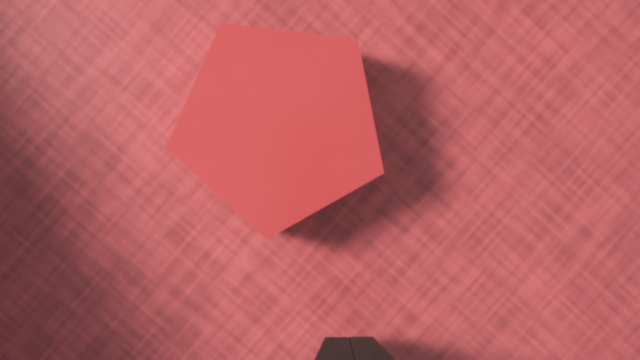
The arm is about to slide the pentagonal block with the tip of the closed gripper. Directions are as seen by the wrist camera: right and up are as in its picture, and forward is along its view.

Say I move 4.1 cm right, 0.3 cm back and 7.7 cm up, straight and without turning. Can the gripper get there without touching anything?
Yes
